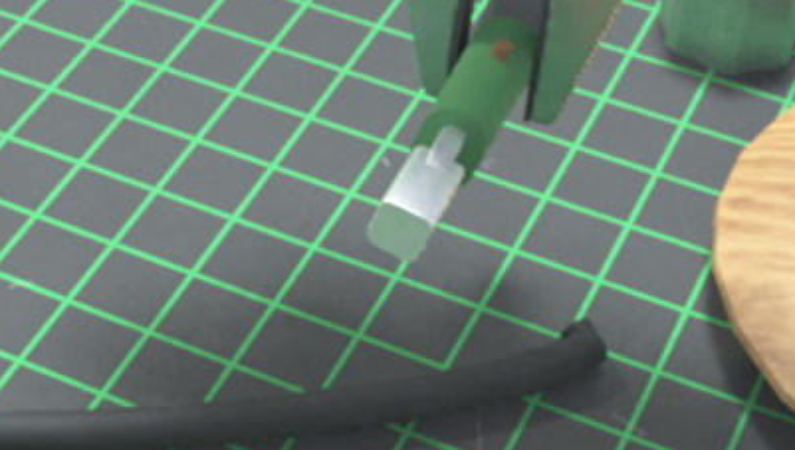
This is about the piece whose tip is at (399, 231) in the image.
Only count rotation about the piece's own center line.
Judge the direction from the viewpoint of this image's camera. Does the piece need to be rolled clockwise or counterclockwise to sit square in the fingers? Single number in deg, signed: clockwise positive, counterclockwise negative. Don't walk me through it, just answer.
-15

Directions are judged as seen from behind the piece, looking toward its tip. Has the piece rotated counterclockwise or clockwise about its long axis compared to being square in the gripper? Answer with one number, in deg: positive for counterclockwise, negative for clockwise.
15

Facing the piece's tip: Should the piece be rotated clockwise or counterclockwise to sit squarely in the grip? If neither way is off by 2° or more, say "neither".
counterclockwise

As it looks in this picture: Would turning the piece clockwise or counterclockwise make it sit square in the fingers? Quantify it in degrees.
counterclockwise, 15°
